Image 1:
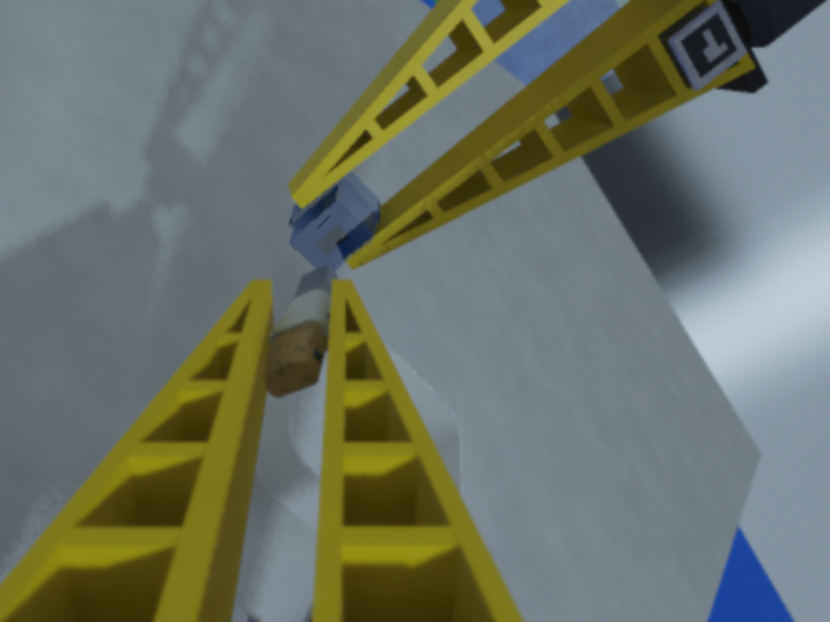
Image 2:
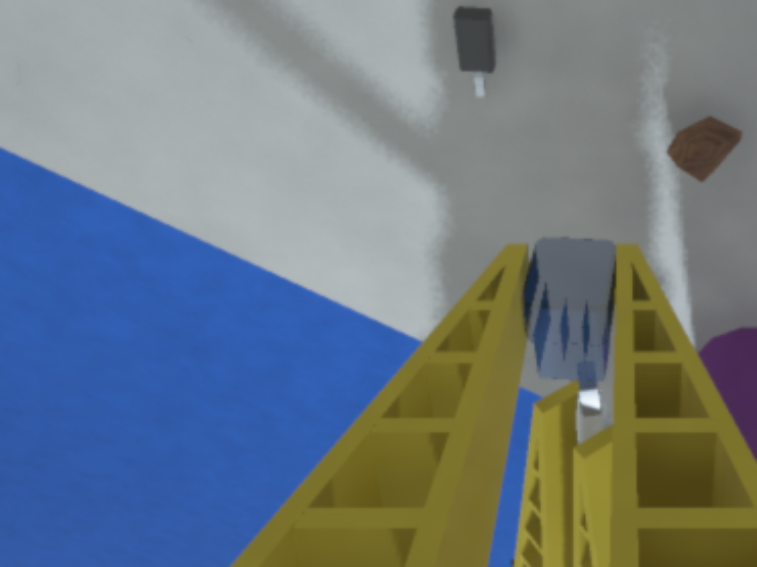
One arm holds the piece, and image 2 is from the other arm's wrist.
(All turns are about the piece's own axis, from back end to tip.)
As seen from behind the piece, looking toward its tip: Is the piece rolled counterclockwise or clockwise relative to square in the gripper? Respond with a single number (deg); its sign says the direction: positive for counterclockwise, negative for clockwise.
31
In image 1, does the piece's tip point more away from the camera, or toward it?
away
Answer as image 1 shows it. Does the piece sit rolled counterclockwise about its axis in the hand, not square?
yes
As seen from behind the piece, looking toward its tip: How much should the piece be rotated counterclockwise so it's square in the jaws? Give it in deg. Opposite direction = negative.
-31
